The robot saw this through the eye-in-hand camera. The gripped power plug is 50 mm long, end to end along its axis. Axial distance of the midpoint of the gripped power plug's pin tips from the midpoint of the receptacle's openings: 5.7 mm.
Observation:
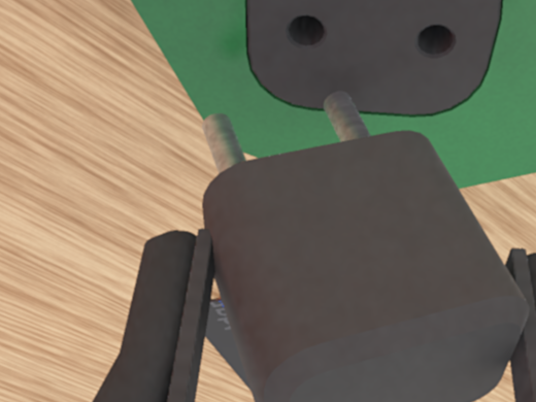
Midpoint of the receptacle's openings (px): [371, 36]
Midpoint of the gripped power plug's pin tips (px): [276, 111]
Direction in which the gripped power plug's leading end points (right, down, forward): [-0.34, -0.74, 0.58]
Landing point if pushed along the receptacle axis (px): [279, 87]
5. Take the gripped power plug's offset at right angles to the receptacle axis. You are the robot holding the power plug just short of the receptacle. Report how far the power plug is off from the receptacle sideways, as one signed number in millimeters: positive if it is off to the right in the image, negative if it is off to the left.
-13.4 mm
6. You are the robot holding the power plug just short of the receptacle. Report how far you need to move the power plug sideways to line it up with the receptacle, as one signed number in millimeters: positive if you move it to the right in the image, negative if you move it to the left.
+13.4 mm
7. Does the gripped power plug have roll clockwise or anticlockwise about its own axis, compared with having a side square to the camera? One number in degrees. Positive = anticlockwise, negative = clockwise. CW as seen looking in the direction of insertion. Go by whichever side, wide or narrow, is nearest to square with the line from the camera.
-19
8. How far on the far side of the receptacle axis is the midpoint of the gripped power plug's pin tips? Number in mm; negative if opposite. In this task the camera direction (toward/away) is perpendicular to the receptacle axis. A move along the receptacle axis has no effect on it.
10.4
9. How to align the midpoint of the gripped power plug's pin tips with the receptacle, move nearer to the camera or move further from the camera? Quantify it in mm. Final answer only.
10.4 mm nearer
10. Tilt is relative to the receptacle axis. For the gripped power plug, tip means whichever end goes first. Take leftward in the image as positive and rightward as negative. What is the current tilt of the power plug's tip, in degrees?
21°
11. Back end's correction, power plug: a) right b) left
b
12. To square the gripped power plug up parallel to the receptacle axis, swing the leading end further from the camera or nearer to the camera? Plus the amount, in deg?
0°
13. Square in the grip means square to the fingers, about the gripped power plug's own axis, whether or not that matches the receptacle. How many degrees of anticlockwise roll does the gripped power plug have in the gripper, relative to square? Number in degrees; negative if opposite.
0
